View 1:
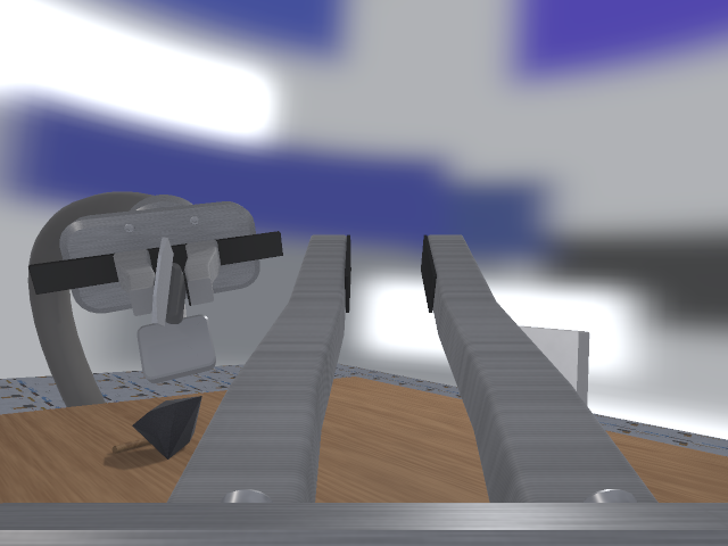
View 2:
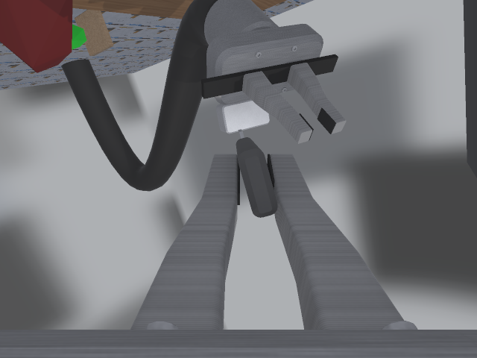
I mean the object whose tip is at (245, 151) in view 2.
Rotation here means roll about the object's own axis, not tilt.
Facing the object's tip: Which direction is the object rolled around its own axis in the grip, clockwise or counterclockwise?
Clockwise
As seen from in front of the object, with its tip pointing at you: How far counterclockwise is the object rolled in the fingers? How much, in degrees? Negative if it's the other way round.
-16
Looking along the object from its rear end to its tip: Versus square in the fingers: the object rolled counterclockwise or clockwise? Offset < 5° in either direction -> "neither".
Counterclockwise
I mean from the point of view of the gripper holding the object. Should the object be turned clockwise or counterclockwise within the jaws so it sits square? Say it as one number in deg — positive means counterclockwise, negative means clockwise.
-16
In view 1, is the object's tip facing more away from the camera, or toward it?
Toward
